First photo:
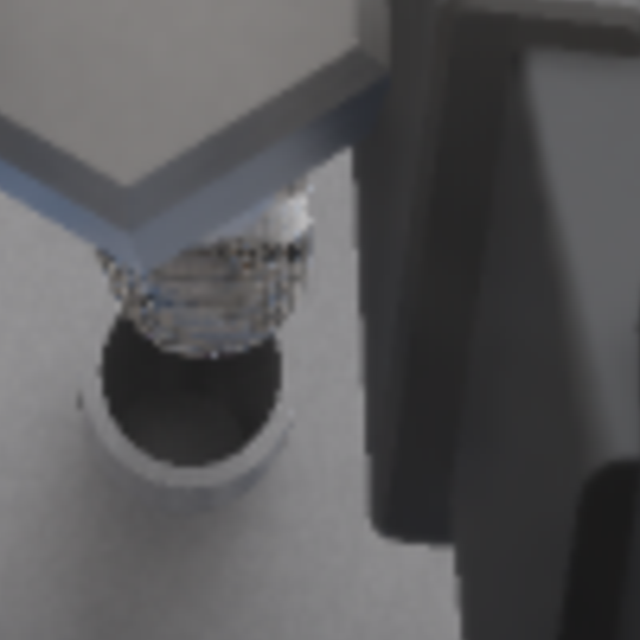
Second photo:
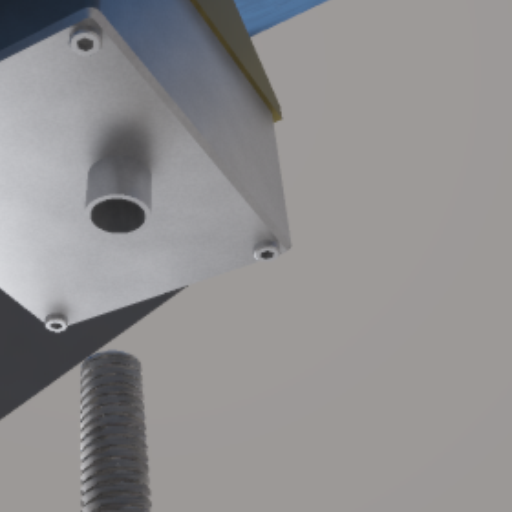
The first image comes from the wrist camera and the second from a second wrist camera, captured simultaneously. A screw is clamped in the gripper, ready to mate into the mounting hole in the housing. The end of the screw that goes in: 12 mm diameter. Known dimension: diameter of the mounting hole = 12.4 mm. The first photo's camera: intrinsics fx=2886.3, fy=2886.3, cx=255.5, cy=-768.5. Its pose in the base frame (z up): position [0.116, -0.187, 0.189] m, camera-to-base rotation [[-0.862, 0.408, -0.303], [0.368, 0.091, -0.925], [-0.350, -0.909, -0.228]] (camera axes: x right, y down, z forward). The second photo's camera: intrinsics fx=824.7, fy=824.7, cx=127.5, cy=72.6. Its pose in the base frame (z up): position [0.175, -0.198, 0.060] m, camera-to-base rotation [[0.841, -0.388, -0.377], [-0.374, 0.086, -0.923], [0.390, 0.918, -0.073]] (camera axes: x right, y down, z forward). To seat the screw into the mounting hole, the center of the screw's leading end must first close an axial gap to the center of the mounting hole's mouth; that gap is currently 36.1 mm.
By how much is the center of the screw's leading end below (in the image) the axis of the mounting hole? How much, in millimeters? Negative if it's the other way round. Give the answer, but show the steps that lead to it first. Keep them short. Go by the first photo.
Tip at [209, 252], mounting hole at [191, 369]
Gap along the axis ≈ 36.1 mm
Pushed straight in, it lands at [190, 371]
Its miss has a component of 1.1 px down in the image
Scale that way ≈ 15.47 px/mm
Offset = 1.1 / 15.47 = 0.1 mm
So: 0.1

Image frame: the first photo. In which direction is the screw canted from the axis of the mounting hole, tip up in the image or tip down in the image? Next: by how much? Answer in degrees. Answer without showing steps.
up, 3 degrees

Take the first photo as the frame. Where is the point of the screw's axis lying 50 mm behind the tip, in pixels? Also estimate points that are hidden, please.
[160, 50]

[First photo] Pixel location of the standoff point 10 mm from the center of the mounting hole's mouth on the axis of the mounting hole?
[195, 340]

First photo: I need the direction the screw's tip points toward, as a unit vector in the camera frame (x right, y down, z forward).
[0.03, 0.48, 0.88]

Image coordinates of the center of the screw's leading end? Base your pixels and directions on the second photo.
[111, 366]

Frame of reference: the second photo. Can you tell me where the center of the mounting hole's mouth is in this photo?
[117, 216]

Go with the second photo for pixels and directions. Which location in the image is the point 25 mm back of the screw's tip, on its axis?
[115, 501]

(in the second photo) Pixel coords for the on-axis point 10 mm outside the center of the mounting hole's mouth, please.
[116, 253]

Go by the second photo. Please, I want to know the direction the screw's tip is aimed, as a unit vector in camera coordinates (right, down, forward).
[-0.05, -0.62, 0.78]

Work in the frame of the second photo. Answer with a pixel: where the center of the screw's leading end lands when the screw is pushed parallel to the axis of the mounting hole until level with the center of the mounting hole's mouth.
[118, 216]

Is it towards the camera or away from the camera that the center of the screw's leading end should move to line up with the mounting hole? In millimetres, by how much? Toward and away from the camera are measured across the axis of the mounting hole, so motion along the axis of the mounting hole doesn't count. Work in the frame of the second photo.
away, 0.1 mm
